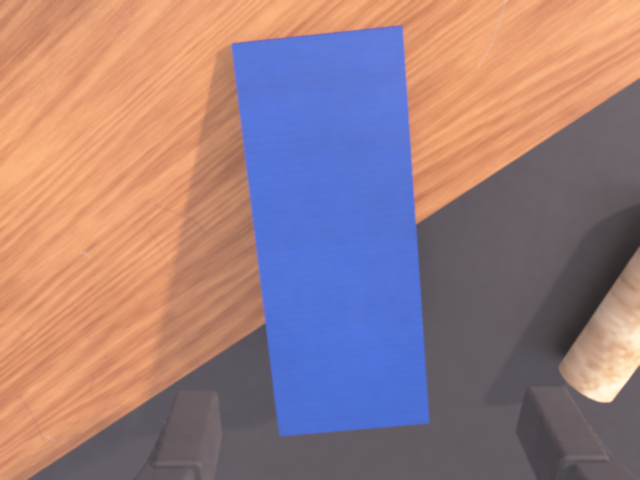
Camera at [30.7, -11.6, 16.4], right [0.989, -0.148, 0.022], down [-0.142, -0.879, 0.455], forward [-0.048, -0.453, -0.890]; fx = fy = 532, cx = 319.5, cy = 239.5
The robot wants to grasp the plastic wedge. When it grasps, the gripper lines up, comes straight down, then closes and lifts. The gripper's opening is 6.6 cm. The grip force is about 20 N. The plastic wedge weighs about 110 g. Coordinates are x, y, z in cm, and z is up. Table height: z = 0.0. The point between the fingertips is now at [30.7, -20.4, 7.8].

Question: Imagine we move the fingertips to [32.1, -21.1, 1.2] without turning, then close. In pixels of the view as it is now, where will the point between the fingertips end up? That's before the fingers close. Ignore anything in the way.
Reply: [394, 274]

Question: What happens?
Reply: A finger hits the plastic wedge on the way in.

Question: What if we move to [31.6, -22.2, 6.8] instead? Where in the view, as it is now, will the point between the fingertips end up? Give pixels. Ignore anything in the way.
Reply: [408, 428]

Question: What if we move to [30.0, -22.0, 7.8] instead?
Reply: [348, 464]

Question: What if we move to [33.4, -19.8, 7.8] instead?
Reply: [494, 373]

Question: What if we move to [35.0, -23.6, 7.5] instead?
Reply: [555, 475]

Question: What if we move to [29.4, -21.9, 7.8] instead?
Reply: [324, 466]

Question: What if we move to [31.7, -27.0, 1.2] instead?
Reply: [396, 409]

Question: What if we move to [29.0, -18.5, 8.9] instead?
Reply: [276, 392]
